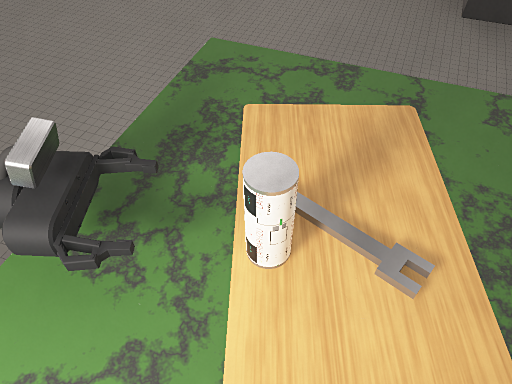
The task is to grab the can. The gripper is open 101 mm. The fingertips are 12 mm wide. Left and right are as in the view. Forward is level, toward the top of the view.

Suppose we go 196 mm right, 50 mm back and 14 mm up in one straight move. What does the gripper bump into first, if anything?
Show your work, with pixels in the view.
Path of the gripper's tip: (145, 203) to (336, 234)
Height above the table: 72 mm to 86 mm
After 147 mm, a finger hits the can at (270, 190).
Answer: The can
